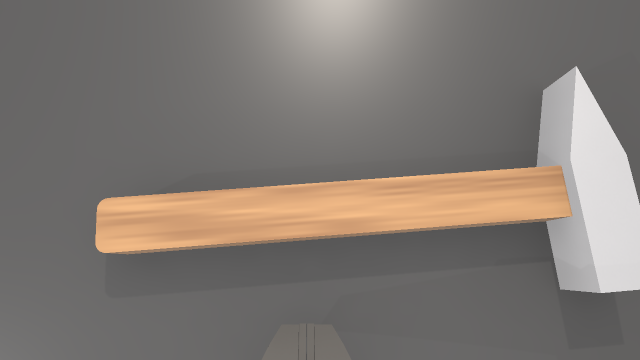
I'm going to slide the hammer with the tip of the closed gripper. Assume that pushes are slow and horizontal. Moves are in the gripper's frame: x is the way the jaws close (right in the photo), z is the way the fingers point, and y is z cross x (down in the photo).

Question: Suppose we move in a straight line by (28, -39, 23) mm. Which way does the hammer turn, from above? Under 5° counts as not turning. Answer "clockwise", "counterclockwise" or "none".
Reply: clockwise

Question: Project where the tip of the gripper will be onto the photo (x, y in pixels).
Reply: (384, 199)

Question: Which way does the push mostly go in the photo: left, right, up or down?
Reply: up
